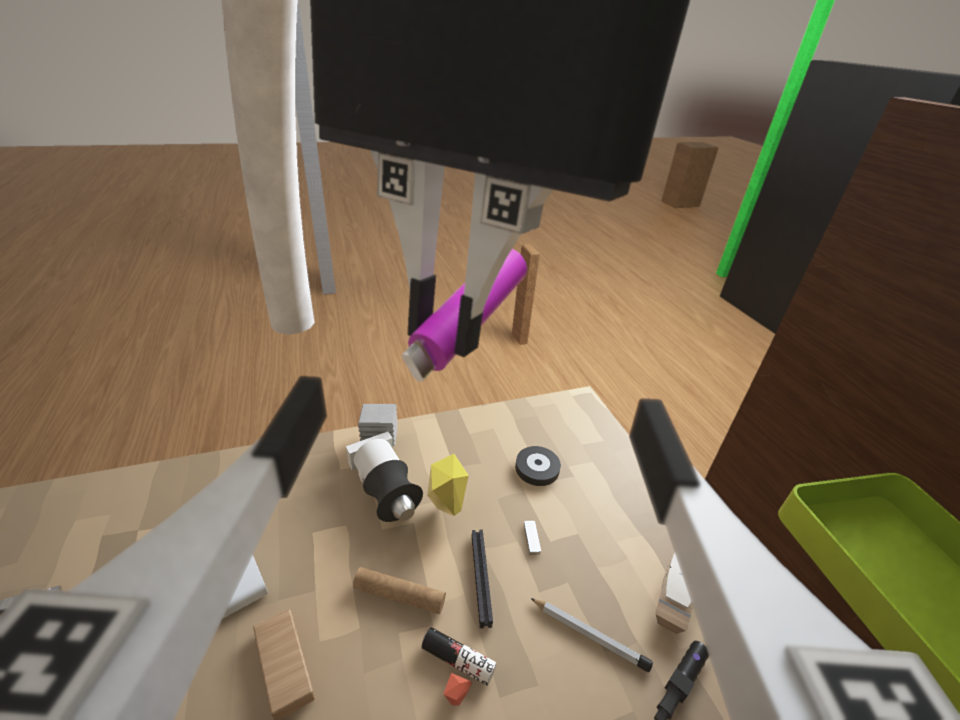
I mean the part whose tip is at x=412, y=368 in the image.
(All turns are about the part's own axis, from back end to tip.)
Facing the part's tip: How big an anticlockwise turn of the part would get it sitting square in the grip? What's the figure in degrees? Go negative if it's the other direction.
-25
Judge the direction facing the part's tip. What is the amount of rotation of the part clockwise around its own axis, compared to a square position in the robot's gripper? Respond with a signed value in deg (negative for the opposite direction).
-25
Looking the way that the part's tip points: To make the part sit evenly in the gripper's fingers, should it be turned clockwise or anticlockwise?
Anticlockwise
